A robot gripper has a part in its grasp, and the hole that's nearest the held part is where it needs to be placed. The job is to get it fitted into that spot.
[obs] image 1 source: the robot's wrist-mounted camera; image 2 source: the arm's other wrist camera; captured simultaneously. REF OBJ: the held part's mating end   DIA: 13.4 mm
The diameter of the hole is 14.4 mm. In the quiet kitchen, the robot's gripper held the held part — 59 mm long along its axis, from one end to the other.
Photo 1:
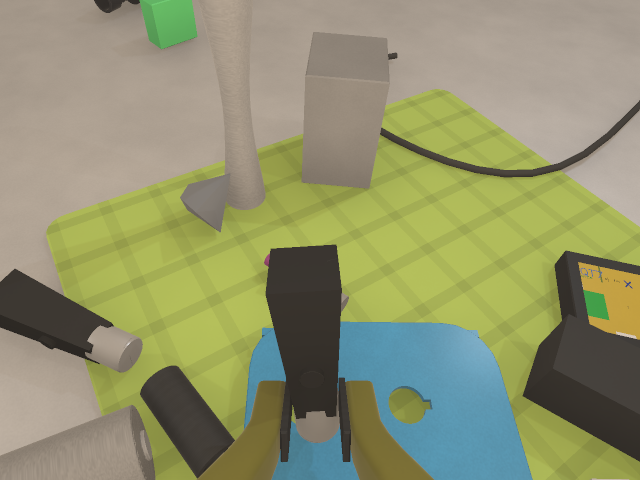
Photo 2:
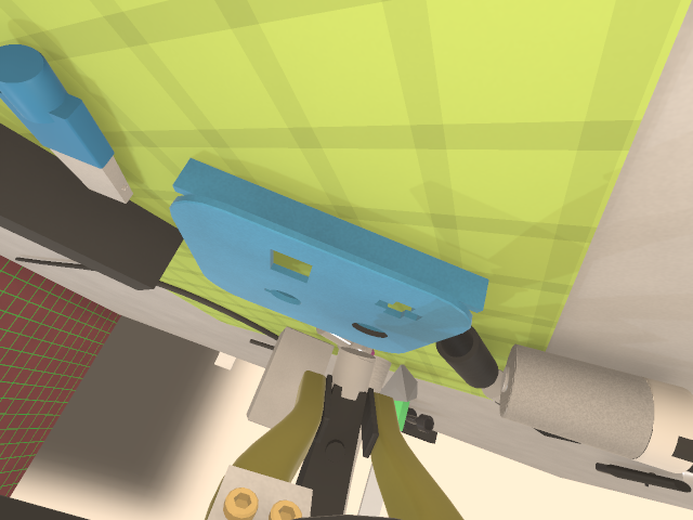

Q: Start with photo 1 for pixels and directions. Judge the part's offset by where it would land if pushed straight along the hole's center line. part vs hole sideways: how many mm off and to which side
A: 4.6 mm, right
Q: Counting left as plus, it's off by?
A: -4.6 mm
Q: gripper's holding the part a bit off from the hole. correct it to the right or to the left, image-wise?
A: to the left
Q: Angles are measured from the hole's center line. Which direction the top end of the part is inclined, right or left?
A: It is inclined to the left.
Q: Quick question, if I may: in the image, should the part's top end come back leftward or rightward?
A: It should come back 8° rightward.
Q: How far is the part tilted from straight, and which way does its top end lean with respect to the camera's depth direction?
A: 17 degrees, top end away from the camera
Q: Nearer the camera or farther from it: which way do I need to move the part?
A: Farther from it.
